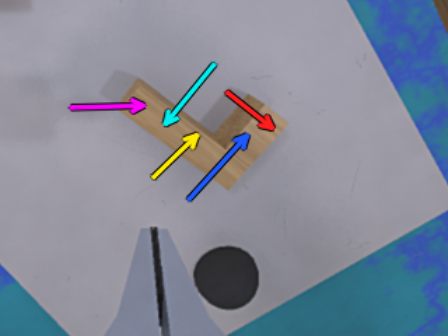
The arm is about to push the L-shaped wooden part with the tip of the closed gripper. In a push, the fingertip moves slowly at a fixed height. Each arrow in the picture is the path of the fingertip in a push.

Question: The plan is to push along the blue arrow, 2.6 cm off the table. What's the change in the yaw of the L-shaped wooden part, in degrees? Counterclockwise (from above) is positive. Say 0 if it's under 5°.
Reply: 41
